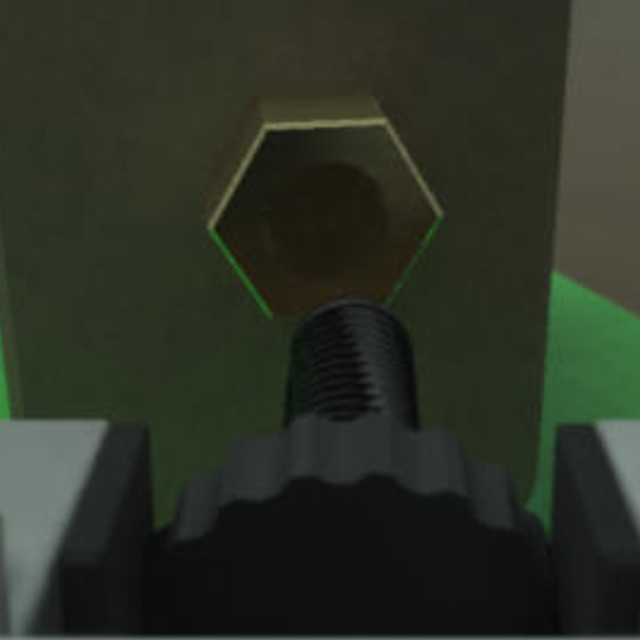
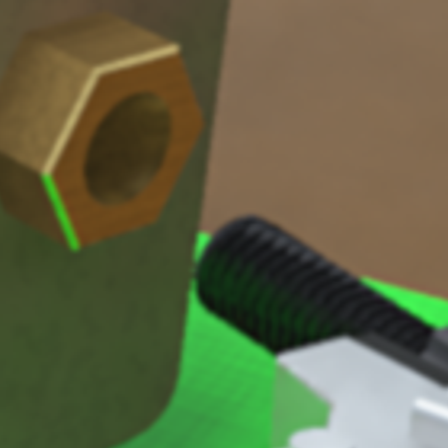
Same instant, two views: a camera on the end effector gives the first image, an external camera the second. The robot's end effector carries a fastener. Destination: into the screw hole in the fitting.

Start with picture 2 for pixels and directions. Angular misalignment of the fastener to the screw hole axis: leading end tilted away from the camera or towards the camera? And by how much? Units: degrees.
7° away
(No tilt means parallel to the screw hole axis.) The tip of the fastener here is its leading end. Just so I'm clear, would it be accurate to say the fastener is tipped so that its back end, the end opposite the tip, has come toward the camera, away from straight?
Yes
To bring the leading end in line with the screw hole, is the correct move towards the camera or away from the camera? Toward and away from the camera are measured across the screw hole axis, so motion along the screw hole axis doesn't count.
Towards
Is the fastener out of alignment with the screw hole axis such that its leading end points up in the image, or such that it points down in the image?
Up
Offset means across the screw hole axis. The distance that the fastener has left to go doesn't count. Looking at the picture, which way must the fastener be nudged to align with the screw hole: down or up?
Up
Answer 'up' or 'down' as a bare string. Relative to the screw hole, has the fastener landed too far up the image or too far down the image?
down
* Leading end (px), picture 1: [351, 351]
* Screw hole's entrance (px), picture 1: [327, 222]
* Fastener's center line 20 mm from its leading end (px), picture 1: [351, 482]
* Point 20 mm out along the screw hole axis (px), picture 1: [361, 321]
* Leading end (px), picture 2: [234, 263]
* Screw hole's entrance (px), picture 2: [128, 149]
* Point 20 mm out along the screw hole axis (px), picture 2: [290, 233]
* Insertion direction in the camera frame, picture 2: [-0.74, -0.36, 0.57]
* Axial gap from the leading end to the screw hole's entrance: 14.1 mm
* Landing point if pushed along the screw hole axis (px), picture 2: [122, 203]
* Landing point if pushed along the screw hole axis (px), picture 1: [329, 280]
